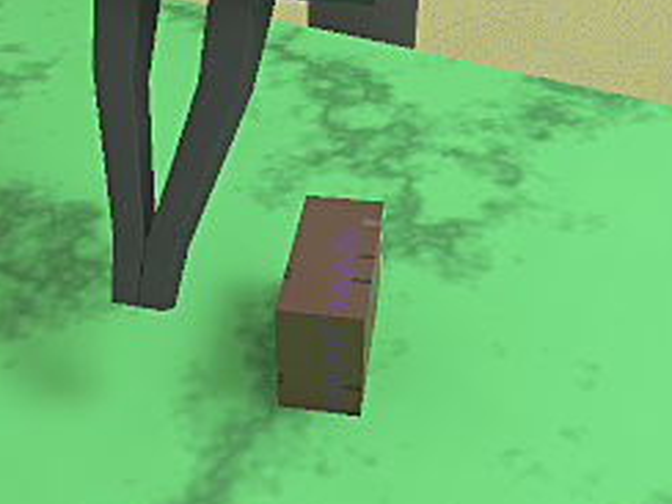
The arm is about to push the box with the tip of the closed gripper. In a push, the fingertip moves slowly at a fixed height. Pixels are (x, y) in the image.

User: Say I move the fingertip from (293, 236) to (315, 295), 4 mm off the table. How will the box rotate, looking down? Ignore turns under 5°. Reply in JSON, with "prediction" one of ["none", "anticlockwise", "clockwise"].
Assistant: {"prediction": "none"}
